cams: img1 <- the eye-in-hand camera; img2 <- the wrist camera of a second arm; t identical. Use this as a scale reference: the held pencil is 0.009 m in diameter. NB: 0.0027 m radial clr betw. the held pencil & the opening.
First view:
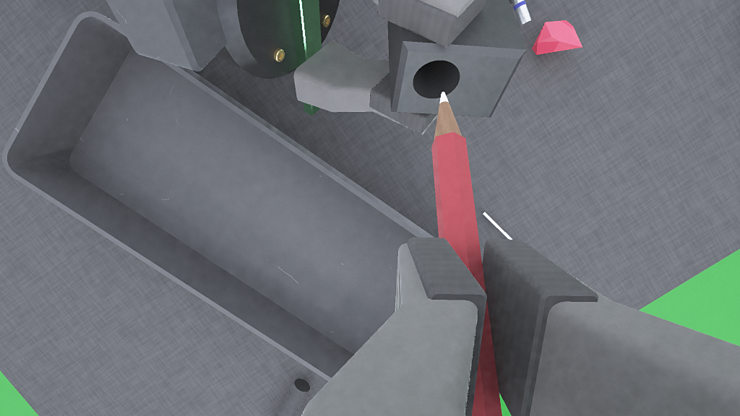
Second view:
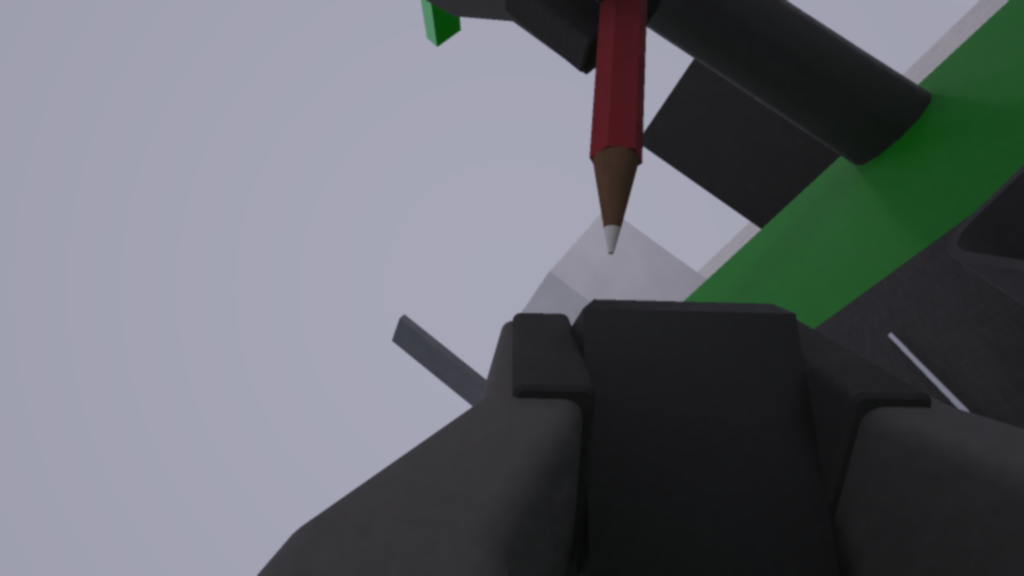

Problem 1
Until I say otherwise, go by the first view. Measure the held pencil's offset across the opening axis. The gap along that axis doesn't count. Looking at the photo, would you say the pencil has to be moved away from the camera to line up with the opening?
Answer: Yes

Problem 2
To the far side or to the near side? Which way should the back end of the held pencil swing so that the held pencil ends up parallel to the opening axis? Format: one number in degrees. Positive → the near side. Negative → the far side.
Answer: 5

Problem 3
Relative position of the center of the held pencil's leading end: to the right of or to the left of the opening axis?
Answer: right

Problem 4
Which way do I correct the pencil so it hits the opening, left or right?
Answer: left

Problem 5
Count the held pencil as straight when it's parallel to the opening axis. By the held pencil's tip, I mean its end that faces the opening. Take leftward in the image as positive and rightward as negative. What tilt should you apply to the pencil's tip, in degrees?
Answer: 2°
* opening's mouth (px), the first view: [436, 80]
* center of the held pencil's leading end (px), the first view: [443, 93]
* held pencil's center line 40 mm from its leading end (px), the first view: [456, 223]
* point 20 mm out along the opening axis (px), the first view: [442, 128]
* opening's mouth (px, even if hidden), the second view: [643, 319]
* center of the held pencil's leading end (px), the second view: [611, 253]
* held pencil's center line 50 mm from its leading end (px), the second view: [623, 11]
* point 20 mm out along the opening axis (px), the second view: [635, 201]
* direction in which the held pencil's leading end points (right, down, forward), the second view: [-0.11, 0.95, -0.30]
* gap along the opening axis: 10.7 mm
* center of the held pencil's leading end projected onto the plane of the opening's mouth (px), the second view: [614, 318]
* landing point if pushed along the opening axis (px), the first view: [439, 68]
